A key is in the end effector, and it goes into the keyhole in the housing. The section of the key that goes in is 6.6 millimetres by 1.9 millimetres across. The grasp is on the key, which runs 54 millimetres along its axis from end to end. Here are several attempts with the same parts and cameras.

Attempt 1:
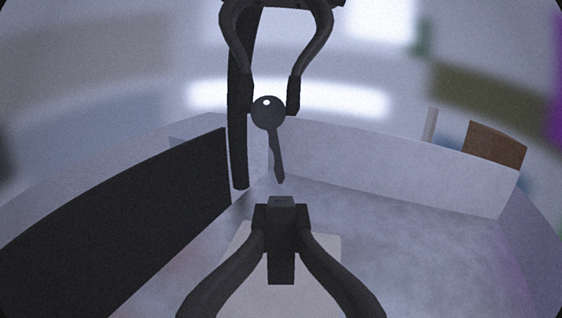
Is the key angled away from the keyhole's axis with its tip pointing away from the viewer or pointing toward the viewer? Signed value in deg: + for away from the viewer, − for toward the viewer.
-1
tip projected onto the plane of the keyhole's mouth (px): (280, 199)
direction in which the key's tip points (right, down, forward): [0.17, 0.99, -0.01]

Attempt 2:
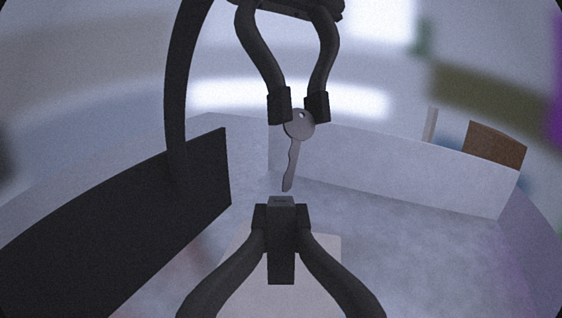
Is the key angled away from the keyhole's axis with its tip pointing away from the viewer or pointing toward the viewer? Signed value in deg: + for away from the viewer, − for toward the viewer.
-13
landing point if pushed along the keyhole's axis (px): (284, 200)
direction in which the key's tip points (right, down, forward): [-0.23, 0.95, -0.20]
